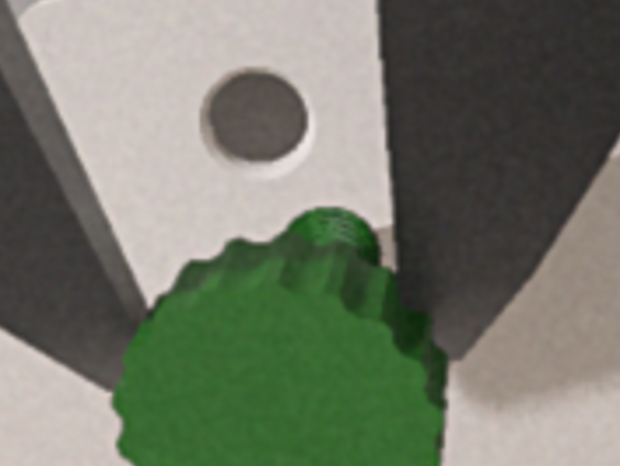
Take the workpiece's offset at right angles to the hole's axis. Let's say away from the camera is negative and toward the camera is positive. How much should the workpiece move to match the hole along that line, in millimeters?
+6 mm

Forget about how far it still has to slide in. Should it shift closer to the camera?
Yes

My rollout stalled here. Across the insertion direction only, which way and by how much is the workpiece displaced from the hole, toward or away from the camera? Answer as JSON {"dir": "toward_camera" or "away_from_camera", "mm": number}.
{"dir": "away_from_camera", "mm": 6}

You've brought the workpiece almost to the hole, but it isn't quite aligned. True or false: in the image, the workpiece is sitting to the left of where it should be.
False

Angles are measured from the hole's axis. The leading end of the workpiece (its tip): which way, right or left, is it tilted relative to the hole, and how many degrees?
Right, 7°

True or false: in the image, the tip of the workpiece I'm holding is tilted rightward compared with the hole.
True

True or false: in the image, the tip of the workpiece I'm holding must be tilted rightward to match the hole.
False

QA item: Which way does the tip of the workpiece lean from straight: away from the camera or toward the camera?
The tip leans 2° toward the camera.

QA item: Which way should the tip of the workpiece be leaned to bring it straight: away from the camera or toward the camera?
The tip should be leaned 2° away from the camera.
